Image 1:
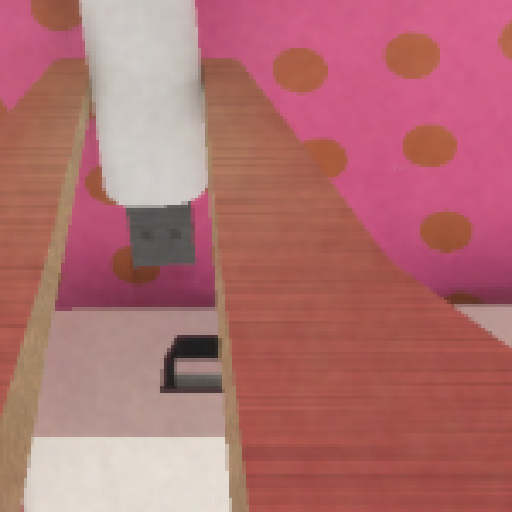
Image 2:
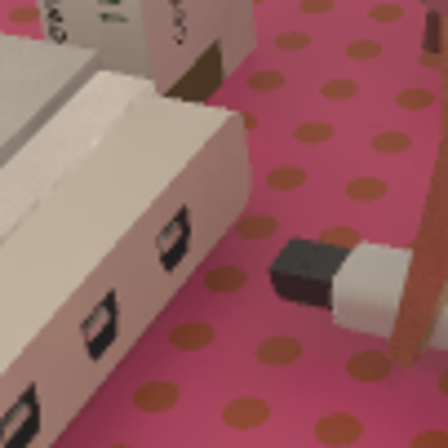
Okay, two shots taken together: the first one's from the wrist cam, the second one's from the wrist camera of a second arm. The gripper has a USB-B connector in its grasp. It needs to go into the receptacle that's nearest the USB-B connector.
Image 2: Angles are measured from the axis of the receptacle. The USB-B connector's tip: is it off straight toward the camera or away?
Away, by 4°.
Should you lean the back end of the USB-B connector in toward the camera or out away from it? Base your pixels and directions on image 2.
away
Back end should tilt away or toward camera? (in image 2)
away
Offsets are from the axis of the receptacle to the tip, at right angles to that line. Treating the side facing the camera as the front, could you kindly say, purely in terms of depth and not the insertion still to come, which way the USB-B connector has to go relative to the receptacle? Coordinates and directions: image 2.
Toward the front
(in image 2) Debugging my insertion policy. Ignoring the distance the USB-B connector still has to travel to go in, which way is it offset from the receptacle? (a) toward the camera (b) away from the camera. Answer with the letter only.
b
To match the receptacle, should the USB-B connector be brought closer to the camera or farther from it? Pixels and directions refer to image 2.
Closer
